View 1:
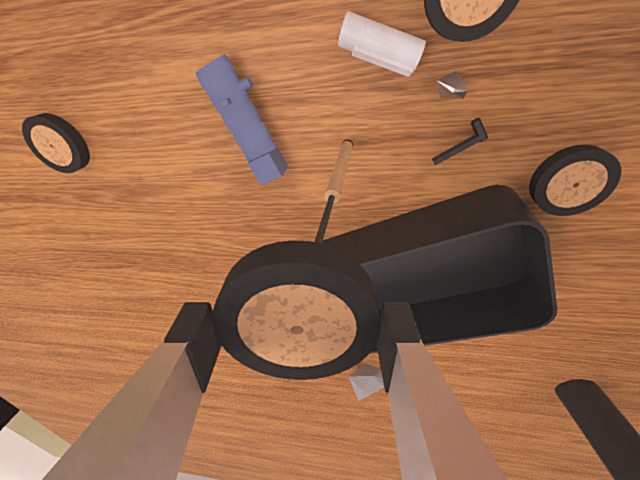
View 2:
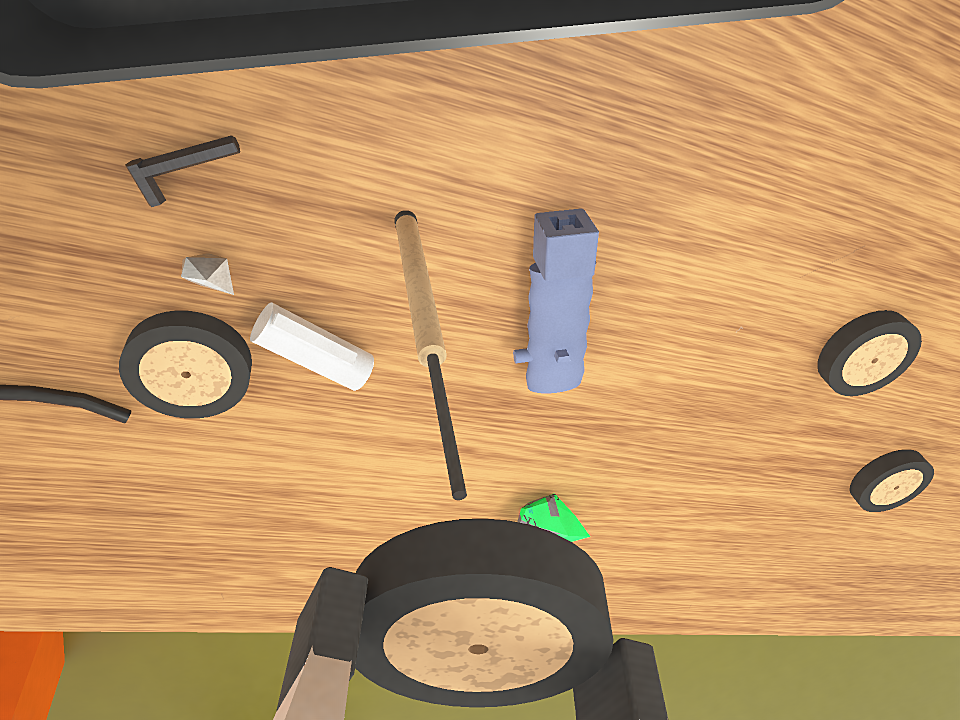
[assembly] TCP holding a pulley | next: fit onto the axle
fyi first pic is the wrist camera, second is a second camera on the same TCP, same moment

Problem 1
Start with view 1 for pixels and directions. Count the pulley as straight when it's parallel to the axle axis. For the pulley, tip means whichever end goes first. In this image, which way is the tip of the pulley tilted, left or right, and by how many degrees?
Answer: Left, 7.9 degrees

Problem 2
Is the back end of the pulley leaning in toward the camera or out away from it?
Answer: toward

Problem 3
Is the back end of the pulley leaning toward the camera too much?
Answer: Yes
